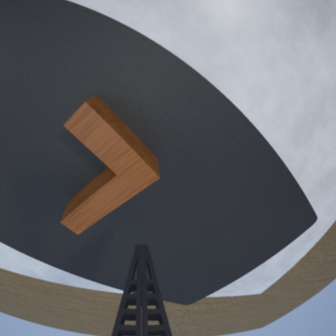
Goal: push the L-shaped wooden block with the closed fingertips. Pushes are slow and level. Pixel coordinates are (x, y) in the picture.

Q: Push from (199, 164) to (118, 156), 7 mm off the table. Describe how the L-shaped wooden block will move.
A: It slides, and turns counterclockwise by about 15° (seen from above).
